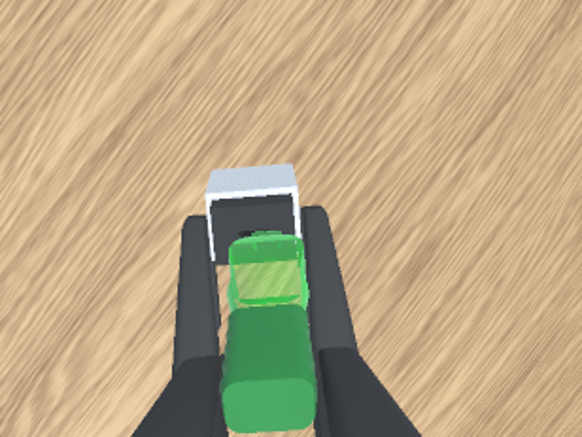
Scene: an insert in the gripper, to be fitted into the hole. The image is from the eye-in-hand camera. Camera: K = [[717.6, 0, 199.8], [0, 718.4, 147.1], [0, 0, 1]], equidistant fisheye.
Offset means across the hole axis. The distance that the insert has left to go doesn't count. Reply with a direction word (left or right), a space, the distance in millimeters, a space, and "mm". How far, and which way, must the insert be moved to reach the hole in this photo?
left 2.9 mm
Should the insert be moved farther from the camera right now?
Yes
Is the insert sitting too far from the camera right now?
No
